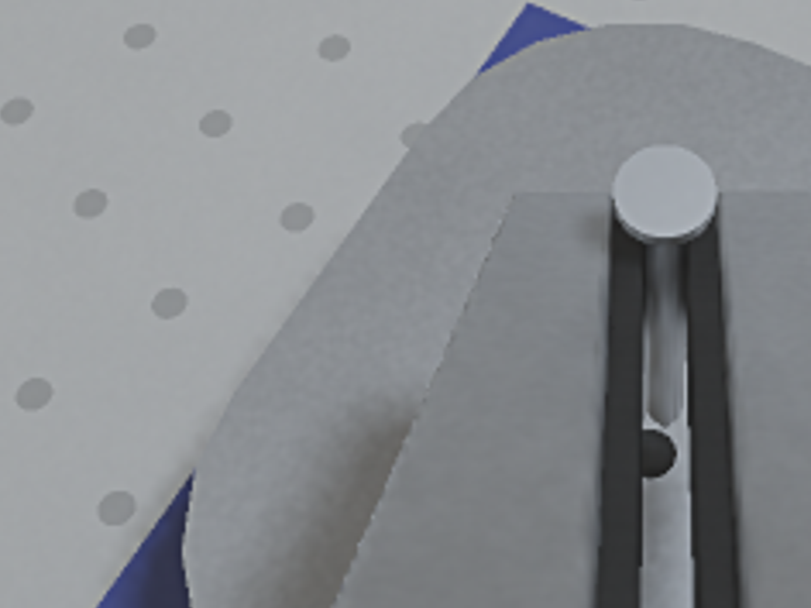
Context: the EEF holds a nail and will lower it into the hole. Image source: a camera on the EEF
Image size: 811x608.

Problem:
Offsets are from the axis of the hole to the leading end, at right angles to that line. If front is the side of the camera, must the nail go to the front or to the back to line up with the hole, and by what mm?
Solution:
To the front, 1 mm.

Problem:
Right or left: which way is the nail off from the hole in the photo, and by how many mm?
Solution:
Right, 1 mm

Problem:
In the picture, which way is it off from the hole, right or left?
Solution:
right

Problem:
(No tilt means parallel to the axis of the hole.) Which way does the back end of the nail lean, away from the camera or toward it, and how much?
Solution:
Toward the camera, 5 degrees.
